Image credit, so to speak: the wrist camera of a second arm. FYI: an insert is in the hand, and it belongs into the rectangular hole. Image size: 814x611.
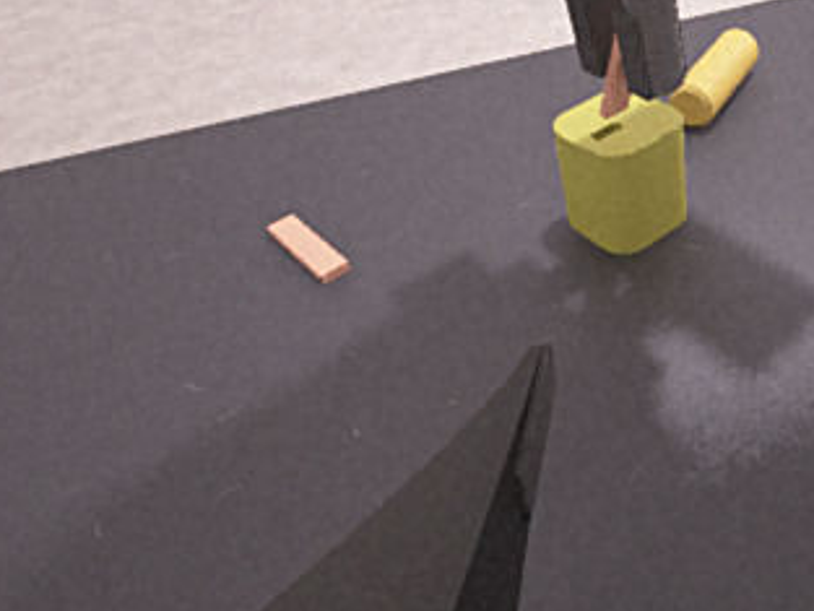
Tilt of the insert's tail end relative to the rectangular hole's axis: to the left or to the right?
right

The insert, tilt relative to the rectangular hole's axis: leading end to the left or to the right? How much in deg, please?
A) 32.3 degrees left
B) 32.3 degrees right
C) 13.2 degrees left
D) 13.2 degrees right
C

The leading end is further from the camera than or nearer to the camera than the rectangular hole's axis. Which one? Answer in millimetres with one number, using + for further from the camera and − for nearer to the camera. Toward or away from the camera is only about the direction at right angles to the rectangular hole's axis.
-2.6

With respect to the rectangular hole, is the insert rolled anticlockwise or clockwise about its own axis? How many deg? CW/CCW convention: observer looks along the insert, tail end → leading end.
Hard to tell from this view: probably between 21.0 degrees clockwise and 18.0 degrees anticlockwise. I'd look again from closer, or from another side.

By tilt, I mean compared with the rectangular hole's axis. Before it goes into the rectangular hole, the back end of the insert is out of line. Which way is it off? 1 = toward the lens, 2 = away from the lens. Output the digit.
1

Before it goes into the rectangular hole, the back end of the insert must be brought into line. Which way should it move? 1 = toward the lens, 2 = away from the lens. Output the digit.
2

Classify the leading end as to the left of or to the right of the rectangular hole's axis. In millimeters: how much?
right, 2.9 mm

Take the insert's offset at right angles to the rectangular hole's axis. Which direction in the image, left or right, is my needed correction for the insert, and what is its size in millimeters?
Left, 2.9 mm

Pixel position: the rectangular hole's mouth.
(606, 130)

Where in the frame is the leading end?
(613, 110)

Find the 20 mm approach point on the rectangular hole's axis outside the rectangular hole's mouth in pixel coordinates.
(599, 73)

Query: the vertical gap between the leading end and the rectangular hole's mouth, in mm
8.3 mm

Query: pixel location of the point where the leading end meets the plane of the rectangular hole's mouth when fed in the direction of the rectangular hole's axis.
(616, 133)
